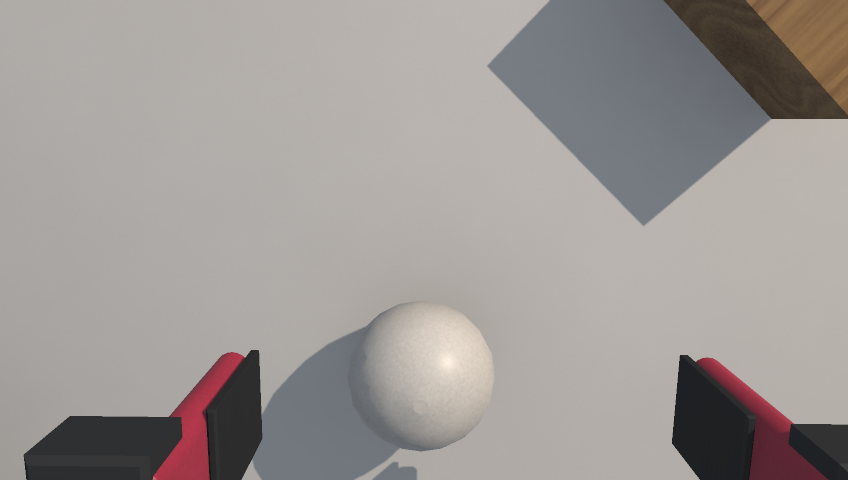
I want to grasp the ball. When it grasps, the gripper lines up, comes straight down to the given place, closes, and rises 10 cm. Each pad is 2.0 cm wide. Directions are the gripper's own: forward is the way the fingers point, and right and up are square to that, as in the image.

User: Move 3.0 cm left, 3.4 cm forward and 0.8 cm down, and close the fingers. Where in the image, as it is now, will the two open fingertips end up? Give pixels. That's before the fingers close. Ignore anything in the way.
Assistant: (179, 366) and (506, 370)

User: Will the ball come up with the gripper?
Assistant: Yes.

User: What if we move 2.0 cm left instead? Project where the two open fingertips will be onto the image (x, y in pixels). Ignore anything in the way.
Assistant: (164, 393) and (578, 398)
